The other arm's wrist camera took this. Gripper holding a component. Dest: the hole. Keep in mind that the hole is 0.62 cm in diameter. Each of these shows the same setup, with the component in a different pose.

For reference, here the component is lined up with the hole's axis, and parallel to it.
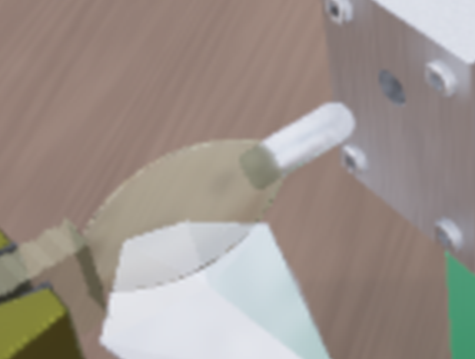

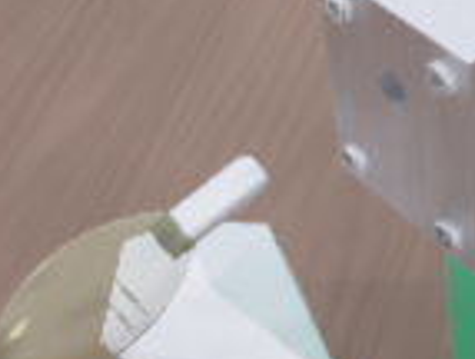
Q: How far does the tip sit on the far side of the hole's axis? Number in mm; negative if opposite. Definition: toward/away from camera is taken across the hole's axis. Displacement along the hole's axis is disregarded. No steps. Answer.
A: +0.1
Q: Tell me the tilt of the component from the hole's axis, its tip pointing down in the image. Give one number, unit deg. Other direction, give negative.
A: -7.4
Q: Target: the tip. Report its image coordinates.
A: (257, 168)

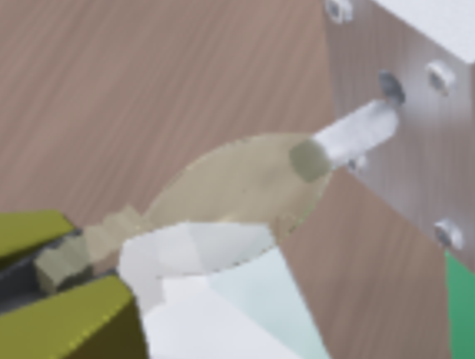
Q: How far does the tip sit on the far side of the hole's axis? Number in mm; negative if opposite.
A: +3.2
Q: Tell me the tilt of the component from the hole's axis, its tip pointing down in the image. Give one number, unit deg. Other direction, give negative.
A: +1.1
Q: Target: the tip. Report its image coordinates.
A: (388, 114)

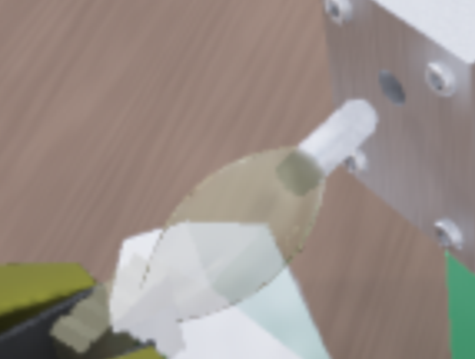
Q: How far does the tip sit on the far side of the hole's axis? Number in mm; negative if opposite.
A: -0.8
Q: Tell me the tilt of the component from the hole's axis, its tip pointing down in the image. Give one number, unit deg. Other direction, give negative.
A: -9.7
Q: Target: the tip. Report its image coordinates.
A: (365, 112)

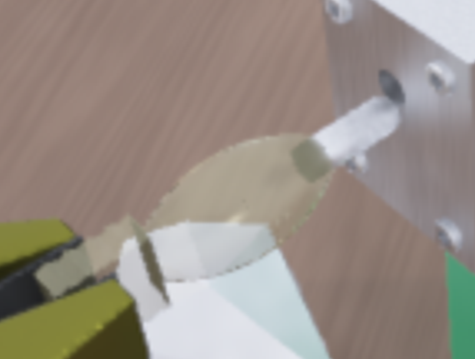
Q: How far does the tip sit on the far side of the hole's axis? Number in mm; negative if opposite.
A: +3.5
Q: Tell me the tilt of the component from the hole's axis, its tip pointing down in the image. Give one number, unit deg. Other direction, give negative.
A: -0.8
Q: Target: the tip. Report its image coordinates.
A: (391, 109)

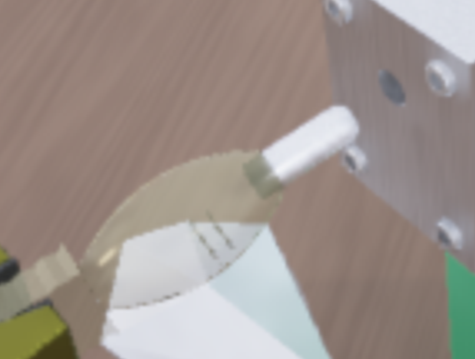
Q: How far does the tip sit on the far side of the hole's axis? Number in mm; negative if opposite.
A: -2.4
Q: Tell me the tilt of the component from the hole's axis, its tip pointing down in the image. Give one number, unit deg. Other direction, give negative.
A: -2.4
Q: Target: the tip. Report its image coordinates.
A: (350, 118)

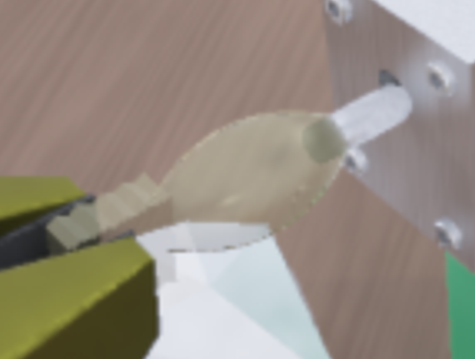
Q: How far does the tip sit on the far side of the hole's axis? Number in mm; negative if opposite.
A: -1.8
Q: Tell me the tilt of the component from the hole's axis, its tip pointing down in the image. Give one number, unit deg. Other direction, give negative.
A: +2.6
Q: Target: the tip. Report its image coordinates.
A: (401, 99)

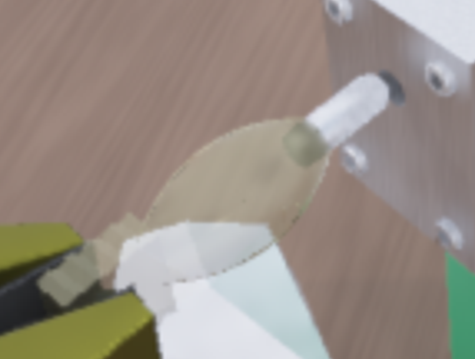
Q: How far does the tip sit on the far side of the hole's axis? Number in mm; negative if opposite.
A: -3.4
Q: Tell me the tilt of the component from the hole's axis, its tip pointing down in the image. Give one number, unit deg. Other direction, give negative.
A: -6.1
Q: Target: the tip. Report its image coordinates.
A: (378, 87)
